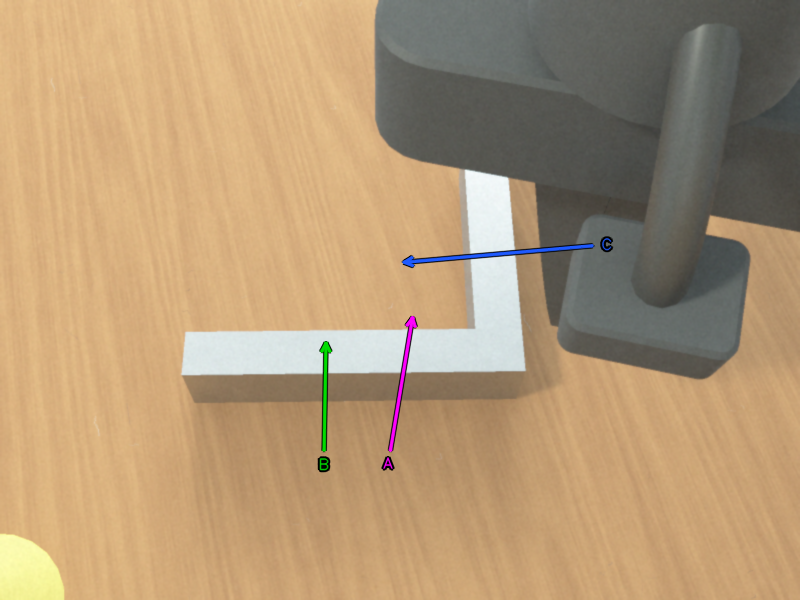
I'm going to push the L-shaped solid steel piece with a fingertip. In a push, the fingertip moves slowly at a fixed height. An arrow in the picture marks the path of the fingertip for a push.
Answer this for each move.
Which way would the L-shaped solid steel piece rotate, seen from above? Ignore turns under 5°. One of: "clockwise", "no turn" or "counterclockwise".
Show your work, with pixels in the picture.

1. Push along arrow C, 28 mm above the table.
Center of mass: (412, 315)
Path: (592, 245) to (404, 262)
Looking along the push, its line passes 25 mm right of the center of mass.
Pushing on the right turns it counterclockwise.
Answer: counterclockwise
